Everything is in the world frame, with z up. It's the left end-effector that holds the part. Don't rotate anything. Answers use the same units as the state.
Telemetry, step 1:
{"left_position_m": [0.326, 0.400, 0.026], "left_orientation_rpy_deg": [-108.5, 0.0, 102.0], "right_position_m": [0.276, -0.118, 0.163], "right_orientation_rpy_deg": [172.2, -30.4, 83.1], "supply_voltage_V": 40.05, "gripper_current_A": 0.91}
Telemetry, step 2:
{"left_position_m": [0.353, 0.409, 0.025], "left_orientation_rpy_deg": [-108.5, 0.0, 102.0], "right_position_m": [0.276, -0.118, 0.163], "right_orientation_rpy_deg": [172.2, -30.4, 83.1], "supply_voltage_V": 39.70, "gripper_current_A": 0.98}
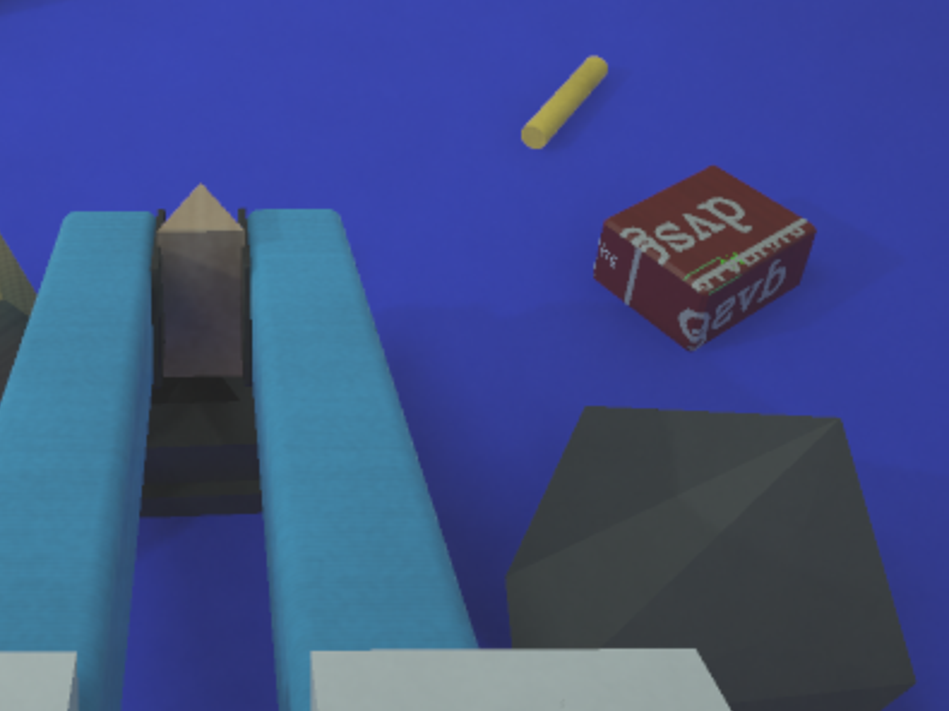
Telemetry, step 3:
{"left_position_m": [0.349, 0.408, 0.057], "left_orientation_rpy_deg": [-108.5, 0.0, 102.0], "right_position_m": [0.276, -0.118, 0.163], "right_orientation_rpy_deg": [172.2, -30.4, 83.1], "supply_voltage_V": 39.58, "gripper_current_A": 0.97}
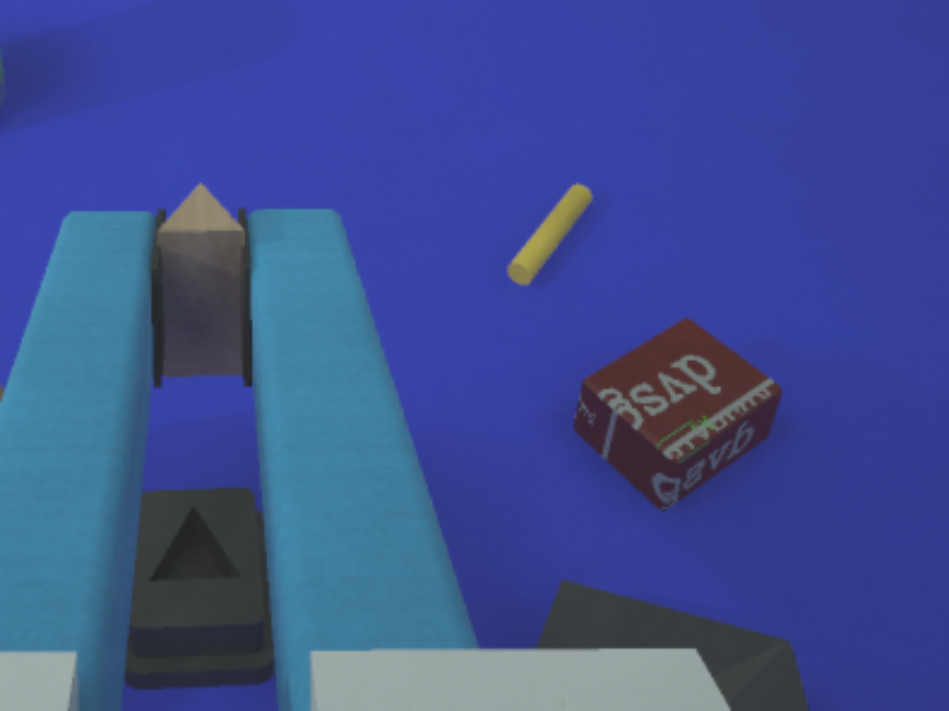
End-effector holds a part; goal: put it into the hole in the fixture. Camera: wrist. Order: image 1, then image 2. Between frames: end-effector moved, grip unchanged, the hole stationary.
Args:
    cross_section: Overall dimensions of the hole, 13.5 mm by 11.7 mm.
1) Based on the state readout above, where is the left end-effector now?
[0.349, 0.408, 0.057]
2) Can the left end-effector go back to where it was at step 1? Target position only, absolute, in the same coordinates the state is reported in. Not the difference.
[0.326, 0.400, 0.026]
